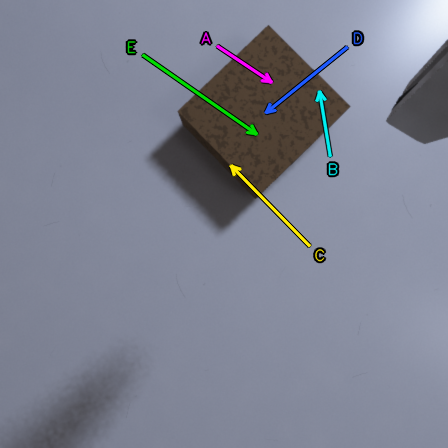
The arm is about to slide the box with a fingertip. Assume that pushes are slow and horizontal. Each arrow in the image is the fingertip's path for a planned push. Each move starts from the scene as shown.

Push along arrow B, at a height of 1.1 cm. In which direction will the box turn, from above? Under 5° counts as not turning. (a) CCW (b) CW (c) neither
a

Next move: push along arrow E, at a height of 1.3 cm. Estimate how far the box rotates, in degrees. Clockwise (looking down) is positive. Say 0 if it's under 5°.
-28
